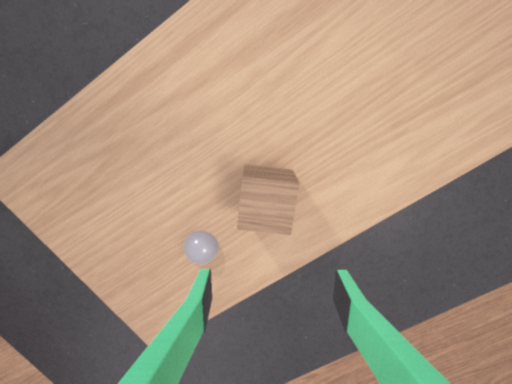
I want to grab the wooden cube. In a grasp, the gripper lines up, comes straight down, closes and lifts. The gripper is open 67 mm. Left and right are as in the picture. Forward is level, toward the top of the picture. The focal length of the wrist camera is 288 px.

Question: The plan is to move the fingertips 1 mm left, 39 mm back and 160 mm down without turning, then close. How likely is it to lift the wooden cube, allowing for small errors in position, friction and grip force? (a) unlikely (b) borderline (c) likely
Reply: c

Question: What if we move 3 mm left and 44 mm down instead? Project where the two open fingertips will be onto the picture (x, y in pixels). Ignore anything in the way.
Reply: [216, 244] and [313, 245]

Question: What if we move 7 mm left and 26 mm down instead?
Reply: [206, 258] and [312, 259]

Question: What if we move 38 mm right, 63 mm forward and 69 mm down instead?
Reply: [276, 148] and [370, 148]

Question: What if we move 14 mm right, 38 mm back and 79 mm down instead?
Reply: [244, 264] and [323, 264]

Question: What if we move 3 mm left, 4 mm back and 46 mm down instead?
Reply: [216, 249] and [312, 249]

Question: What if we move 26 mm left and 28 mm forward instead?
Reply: [159, 237] and [288, 238]

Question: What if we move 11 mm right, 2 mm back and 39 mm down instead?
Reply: [236, 251] and [334, 252]

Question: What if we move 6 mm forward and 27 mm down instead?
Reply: [217, 249] and [324, 249]
